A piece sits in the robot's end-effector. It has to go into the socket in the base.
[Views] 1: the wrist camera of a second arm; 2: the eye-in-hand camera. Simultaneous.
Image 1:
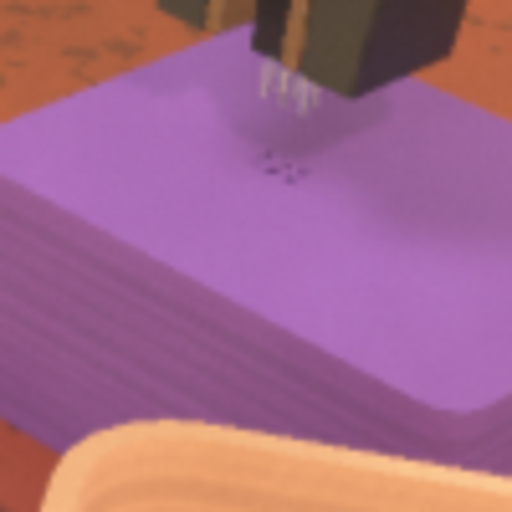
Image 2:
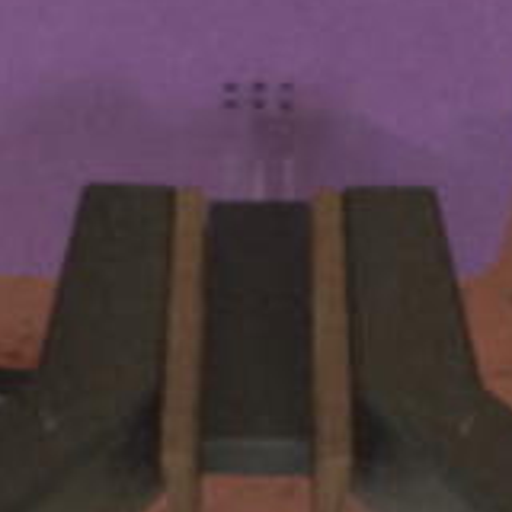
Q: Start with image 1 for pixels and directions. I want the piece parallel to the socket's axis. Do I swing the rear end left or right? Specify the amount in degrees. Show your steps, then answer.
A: Tip at (289, 101)
10 mm back along its center line: (302, 21)
If it were straight, that would be at (303, 20)
The difference has a component of 0.7 px left
At about 9.12 px/mm, that's 0.7 / 9.12 = 0.1 mm
Its rear end leans asin(0.1 / 10) = 1° that way, so its tip points right
=> 1° right
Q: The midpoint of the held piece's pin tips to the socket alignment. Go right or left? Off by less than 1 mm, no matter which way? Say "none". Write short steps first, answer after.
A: Tip at (289, 101), socket at (278, 167)
Gap along the axis ≈ 8.5 mm
Pushed straight in, it lands at (278, 167)
Its miss has a component of 0.3 px left
Scale that way ≈ 8.8 px/mm
Offset = 0.3 / 8.8 = 0.0 mm
=> none
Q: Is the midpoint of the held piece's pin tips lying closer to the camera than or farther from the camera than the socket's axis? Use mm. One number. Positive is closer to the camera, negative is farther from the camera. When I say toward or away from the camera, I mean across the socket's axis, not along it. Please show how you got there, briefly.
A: Image 1: tip at (289, 101), socket at (278, 167)
Image 2: tip at (259, 169), socket at (259, 97)
Let g be the gap along the axis, d the offset away from image 1's camera, and s the offset to the right in image 1
s ≈ 0.0 mm
In image 1 it looks 7.5 mm out along the axis: 0.88 g + 0.47 d = 7.5
In image 2 it looks 0.0 mm across the axis (right is positive): 0.56 d - 0.83 s = 0.0
Solving: g = 8.5 mm, d = 0.0 mm
=> 0.0
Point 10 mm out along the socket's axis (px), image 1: (291, 89)
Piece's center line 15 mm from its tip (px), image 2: (258, 312)
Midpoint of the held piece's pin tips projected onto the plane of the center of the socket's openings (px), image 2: (260, 97)
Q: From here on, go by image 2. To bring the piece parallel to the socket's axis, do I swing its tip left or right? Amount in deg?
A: 0°
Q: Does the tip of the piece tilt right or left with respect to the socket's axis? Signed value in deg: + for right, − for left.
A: 0
